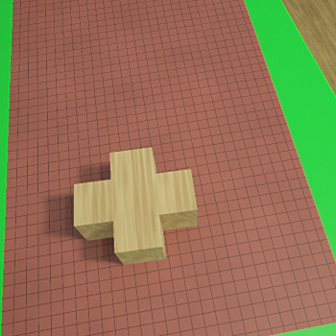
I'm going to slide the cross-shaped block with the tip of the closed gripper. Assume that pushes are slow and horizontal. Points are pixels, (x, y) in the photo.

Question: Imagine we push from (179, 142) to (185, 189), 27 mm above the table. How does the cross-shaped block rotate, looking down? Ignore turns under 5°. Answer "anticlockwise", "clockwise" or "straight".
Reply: clockwise
